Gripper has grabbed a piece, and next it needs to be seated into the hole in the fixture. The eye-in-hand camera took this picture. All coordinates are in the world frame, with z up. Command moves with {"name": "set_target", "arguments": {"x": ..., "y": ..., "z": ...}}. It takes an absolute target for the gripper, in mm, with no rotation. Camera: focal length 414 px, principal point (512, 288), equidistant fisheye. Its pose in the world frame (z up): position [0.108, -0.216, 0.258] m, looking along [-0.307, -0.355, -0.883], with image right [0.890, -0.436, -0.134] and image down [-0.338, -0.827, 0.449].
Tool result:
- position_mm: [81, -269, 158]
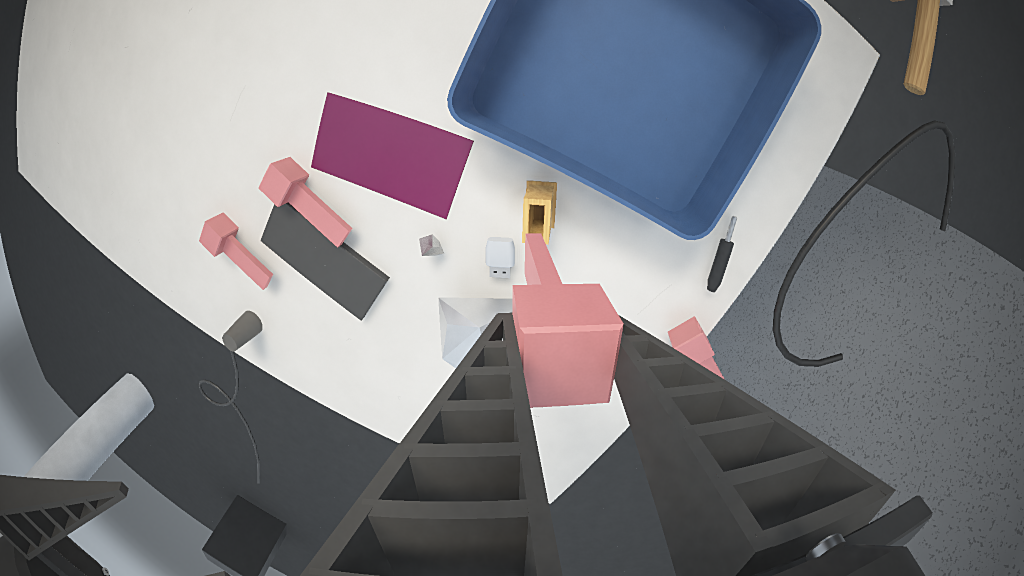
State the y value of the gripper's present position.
-269 mm
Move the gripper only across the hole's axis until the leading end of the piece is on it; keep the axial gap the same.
{"name": "set_target", "arguments": {"x": 74, "y": -275, "z": 158}}
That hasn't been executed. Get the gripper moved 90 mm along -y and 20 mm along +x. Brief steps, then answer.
Now at [81, -269, 158]
Move by [20, -90, 0]
x: 81 + 20 = 101
y: -269 - 90 = -359
z: 158 + 0 = 158
Final answer: {"name": "set_target", "arguments": {"x": 101, "y": -359, "z": 158}}
